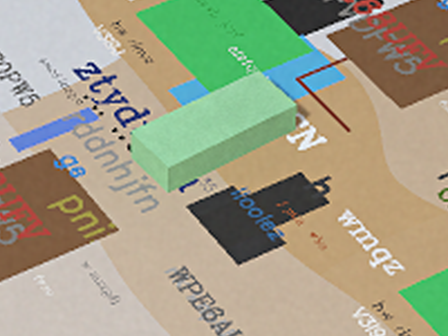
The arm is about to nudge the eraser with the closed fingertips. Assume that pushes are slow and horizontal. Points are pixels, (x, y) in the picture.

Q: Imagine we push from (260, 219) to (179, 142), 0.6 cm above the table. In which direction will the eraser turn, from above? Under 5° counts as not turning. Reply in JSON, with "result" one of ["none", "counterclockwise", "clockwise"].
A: {"result": "clockwise"}
